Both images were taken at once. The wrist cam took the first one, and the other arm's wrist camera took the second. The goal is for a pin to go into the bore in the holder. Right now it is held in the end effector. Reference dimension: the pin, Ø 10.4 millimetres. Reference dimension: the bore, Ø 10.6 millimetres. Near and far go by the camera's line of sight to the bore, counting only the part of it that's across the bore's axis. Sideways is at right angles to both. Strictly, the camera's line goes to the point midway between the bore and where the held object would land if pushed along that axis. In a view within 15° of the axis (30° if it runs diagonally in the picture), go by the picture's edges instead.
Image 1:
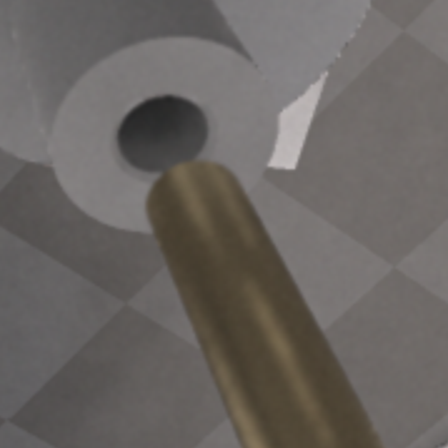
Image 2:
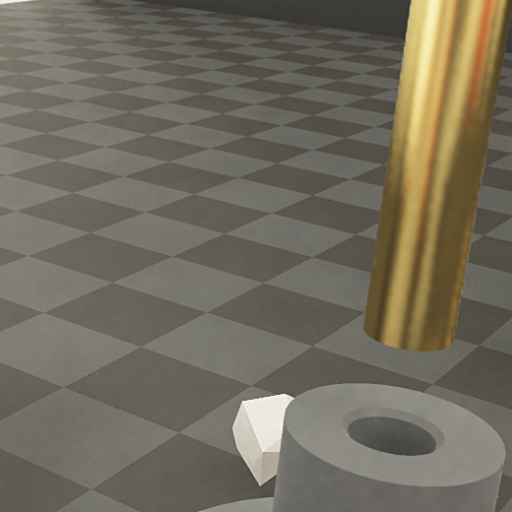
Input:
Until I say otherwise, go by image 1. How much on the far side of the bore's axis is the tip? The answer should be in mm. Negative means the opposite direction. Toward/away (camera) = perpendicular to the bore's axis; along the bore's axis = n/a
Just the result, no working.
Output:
0.0
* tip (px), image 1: [194, 201]
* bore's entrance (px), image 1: [164, 138]
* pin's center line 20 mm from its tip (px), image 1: [251, 322]
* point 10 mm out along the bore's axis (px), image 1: [186, 185]
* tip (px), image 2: [407, 333]
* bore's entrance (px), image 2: [392, 430]
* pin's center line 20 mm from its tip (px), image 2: [434, 172]
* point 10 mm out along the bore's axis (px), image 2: [404, 356]
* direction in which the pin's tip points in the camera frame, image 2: [-0.04, 0.94, 0.33]
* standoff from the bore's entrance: 13.1 mm
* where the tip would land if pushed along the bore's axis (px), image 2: [392, 430]
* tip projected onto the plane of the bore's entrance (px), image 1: [164, 139]
